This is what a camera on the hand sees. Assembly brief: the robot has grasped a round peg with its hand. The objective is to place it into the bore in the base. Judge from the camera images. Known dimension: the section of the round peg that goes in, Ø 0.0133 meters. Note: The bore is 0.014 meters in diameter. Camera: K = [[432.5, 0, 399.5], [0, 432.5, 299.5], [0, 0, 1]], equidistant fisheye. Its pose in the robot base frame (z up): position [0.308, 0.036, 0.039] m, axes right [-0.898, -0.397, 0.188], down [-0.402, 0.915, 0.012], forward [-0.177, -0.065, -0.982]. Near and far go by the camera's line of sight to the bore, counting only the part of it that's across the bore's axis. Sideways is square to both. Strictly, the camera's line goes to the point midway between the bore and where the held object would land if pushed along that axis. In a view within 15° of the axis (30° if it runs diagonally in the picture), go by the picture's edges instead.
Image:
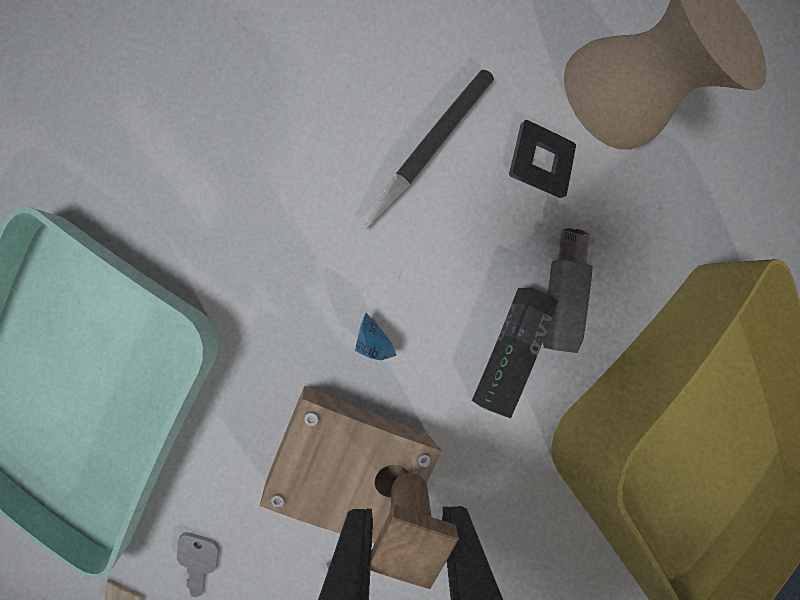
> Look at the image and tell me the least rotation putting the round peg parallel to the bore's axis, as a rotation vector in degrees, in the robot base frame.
[3, -11, 0]
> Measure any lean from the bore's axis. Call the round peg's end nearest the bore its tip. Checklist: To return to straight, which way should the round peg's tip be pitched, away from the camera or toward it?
The tip should be pitched 6° toward the camera.
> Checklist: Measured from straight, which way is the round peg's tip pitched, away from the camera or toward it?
The tip is pitched 6° away from the camera.
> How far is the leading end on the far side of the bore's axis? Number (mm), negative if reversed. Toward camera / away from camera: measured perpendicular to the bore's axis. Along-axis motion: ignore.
3.8
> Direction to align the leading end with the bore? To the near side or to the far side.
Near side
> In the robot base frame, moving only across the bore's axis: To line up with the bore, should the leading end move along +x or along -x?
+x
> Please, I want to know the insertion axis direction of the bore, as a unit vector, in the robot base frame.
[0.00, 0.00, -1.00]
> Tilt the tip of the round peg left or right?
Left
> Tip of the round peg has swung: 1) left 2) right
2
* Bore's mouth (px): [392, 481]
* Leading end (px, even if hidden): [409, 488]
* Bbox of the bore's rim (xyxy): [374, 464, 410, 497]
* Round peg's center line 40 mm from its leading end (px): [411, 542]
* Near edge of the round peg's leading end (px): [403, 475]
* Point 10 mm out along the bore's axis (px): [397, 492]
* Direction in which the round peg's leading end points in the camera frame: [0.00, 0.02, 1.00]
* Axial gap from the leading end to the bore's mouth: 4.0 mm
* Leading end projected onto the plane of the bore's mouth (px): [407, 484]
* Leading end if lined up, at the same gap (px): [394, 485]
